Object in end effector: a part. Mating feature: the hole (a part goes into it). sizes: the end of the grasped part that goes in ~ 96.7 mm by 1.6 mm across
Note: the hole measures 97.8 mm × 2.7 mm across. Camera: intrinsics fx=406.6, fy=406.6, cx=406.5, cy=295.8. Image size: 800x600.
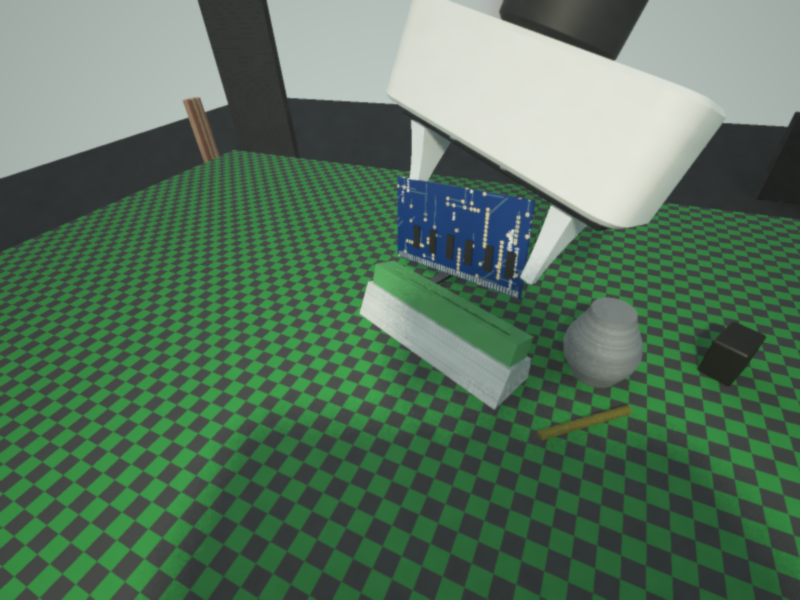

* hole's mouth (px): (445, 298)
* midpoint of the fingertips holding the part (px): (464, 233)
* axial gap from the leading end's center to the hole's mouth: 16.8 mm
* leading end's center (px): (451, 274)
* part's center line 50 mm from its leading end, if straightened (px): (470, 193)
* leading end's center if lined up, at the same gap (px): (451, 274)

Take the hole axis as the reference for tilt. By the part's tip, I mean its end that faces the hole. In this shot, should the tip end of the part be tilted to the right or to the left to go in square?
It should be tilted to the left.

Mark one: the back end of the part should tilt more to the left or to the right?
right
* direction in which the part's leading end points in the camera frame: [-0.02, 0.91, 0.42]

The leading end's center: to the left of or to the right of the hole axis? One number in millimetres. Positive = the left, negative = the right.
-0.3
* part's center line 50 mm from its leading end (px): (457, 192)
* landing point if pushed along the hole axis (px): (445, 298)
